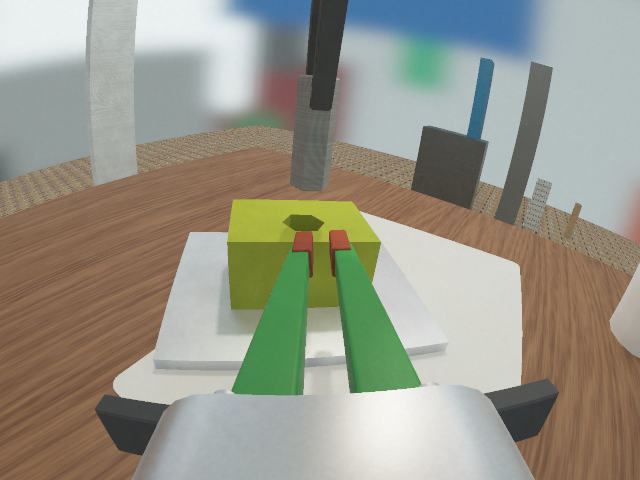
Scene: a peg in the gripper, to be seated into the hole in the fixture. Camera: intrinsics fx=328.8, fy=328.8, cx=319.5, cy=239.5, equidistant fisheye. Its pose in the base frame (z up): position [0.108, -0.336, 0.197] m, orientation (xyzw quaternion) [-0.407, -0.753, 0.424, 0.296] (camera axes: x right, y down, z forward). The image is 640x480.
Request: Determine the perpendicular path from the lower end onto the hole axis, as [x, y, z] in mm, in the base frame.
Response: [1.1, -1.0, 0.0]
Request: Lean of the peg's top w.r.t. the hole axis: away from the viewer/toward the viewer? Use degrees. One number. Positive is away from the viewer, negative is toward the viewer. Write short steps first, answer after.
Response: If it were straight, the peg would be seen about 71° from end-on
It's seen about 71° from end-on
Its top leans 71 - 71 = 0°
Answer: 0
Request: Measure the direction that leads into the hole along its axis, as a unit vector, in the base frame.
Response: [0.00, 0.00, -1.00]
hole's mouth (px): (303, 222)
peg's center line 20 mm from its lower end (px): (312, 154)
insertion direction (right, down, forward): [-0.10, 0.88, 0.47]
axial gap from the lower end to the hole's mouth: 24.7 mm
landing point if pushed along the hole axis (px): (305, 222)
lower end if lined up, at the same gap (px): (306, 186)
